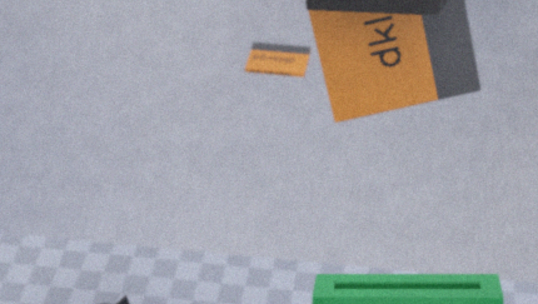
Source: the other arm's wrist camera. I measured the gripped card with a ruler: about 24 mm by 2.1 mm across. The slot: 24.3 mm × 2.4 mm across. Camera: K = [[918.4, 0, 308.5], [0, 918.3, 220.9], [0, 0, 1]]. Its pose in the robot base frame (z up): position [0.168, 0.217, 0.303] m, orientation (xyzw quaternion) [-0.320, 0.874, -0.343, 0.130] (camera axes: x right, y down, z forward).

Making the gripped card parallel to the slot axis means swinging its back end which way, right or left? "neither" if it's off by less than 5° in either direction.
Right
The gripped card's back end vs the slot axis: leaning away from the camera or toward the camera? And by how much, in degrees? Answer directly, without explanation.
Away, 1°
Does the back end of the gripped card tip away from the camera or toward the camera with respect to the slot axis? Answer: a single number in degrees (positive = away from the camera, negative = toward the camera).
1
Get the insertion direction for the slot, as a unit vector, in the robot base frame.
[-0.31, 0.31, -0.90]
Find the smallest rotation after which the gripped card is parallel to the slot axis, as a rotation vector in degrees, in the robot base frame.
[5, -9, -5]
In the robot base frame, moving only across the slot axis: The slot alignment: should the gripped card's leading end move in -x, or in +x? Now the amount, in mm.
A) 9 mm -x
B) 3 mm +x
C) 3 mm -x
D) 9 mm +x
C
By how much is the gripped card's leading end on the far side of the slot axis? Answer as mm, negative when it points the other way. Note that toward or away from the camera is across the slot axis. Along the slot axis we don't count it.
7
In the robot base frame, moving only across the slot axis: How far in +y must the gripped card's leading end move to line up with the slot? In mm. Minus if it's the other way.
5
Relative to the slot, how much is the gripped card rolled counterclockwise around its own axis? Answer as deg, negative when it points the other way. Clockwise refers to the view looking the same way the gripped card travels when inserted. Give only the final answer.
2
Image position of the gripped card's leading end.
x=407, y=105
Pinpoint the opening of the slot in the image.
x=406, y=285
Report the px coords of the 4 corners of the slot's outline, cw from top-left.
x=334, y=282, x=479, y=282, x=480, y=288, x=333, y=288
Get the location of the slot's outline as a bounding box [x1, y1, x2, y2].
[333, 282, 480, 288]
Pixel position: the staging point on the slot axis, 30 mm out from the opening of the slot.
x=406, y=111
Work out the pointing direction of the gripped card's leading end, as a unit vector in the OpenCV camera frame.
[0.24, 0.92, 0.32]
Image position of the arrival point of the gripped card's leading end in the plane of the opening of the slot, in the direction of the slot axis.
x=407, y=269
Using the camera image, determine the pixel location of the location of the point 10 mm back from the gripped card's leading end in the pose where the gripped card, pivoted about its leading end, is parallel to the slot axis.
x=406, y=44
